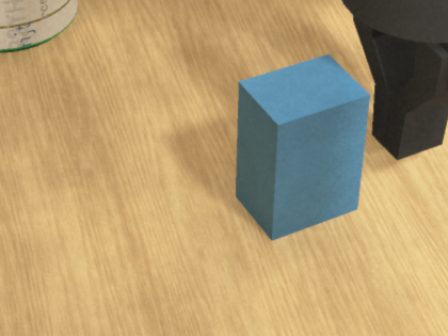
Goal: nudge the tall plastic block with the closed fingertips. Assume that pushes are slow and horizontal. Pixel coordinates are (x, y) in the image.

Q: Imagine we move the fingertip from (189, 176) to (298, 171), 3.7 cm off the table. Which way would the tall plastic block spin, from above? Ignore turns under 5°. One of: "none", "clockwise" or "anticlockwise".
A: anticlockwise
